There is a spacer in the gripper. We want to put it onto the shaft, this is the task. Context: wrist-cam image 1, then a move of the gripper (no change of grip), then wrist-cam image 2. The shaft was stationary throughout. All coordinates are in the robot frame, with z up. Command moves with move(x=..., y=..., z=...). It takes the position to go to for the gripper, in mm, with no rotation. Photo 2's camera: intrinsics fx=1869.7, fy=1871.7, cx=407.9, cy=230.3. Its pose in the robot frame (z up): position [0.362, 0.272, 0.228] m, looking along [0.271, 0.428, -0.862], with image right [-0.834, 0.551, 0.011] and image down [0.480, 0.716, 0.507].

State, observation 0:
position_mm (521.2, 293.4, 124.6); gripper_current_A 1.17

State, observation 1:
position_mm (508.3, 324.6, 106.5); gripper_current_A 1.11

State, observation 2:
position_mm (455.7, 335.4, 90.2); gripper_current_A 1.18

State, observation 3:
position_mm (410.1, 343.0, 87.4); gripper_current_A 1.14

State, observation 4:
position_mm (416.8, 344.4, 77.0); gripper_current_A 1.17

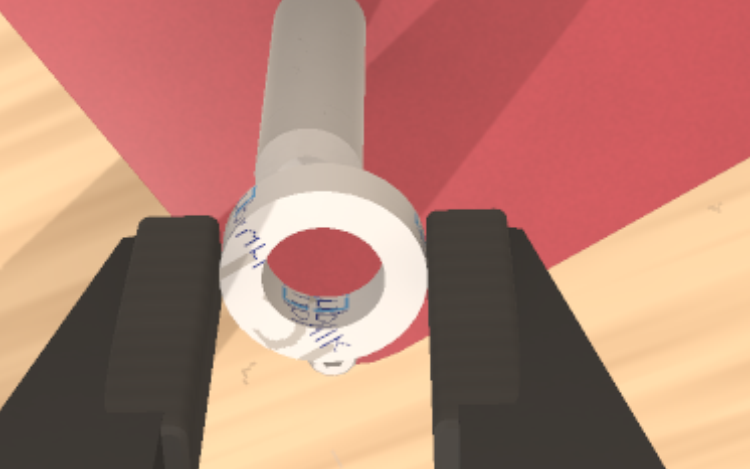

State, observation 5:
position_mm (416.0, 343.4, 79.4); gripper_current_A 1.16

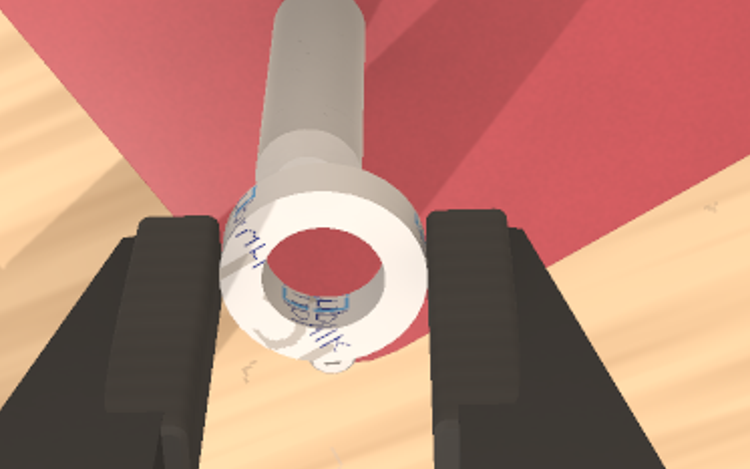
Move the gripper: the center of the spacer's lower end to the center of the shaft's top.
move(x=418.2, y=343.0, z=66.0)
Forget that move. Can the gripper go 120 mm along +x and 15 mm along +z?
move(x=536.0, y=343.4, z=94.4)
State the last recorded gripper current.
1.16 A
